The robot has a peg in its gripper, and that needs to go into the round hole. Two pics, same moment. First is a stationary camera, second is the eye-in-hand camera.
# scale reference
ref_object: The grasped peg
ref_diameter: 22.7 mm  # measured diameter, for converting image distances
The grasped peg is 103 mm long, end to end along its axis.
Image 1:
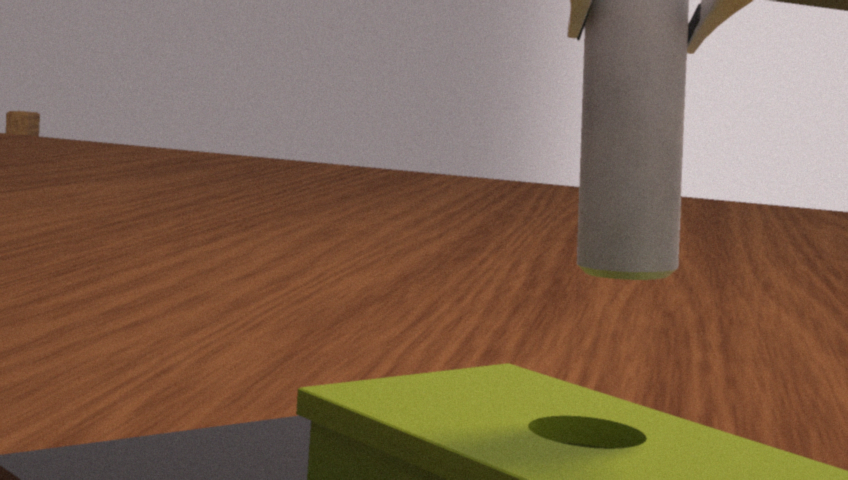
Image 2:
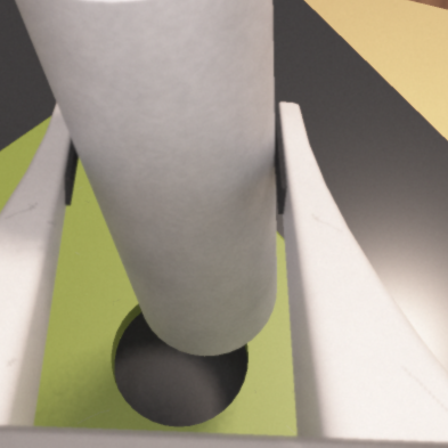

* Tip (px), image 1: (626, 274)
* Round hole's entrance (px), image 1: (587, 431)
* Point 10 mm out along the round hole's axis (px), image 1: (591, 388)
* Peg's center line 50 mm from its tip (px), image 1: (635, 50)
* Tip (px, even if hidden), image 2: (208, 290)
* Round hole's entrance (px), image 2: (179, 355)
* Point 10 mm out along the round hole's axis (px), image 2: (177, 343)
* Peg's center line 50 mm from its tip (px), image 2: (181, 160)
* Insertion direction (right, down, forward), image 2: [0.03, 0.46, 0.89]
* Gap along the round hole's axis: 36.4 mm
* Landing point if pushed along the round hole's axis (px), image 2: (209, 345)
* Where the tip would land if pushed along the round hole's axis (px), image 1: (611, 430)
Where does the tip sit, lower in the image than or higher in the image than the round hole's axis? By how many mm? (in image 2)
Higher, 2.0 mm
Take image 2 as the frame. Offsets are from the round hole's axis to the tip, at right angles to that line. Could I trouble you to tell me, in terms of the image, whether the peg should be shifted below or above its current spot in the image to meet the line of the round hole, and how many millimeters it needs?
Below, 2.0 mm
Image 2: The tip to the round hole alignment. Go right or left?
Left
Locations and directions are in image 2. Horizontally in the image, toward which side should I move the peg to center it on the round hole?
The left.
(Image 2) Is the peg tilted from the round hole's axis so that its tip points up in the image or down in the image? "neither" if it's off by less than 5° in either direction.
neither
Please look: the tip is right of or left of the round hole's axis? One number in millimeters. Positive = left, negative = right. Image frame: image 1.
-5.5
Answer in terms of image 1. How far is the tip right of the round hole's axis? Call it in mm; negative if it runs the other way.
5.5
